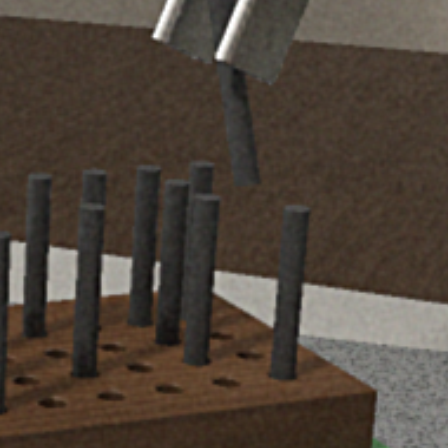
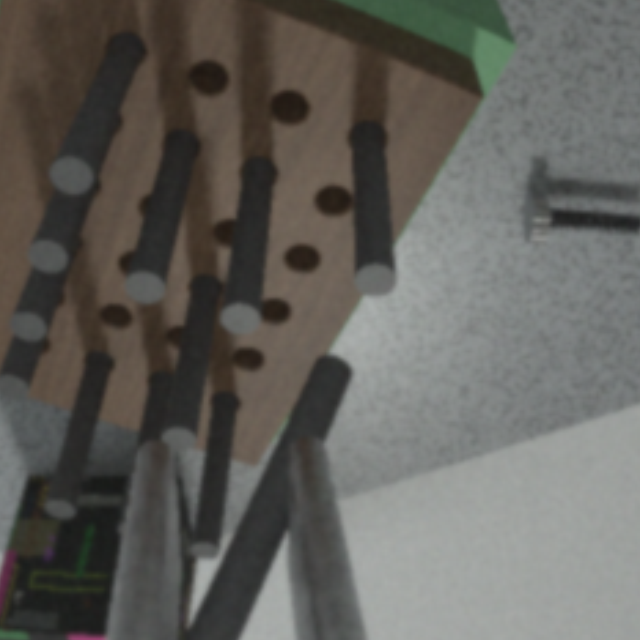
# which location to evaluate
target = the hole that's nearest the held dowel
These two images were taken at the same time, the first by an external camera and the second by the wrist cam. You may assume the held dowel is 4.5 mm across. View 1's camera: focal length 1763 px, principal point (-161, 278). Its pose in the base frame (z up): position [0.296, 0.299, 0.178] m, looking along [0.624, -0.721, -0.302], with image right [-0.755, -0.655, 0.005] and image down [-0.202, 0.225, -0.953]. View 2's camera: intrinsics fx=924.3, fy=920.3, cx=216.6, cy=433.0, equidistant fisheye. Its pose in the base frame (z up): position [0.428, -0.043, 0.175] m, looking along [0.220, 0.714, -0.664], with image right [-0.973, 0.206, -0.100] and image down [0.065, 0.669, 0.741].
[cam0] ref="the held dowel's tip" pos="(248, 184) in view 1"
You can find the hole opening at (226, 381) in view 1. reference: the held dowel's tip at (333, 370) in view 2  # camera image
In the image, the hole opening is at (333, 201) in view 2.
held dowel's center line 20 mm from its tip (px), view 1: (231, 70)
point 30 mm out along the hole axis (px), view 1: (239, 221)
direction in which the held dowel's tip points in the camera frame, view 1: [0.16, 0.98, 0.09]
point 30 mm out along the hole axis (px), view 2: (332, 342)
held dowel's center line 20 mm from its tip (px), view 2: (273, 503)
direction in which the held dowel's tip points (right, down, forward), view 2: [0.37, -0.70, 0.62]
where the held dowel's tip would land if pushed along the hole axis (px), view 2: (334, 191)
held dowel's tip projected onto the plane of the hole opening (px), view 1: (232, 379)

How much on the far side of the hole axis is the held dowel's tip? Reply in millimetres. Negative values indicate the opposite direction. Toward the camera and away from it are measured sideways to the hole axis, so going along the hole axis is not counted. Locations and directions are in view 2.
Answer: -2

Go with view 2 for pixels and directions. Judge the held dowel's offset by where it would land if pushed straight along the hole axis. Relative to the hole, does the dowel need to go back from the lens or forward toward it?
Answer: Back from the lens, 2 mm.

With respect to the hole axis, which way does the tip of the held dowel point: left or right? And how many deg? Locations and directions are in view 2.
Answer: 16° right

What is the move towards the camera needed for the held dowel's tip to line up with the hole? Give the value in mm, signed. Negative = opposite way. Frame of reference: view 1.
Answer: 1

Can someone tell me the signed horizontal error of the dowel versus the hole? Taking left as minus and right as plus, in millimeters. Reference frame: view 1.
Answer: +1 mm
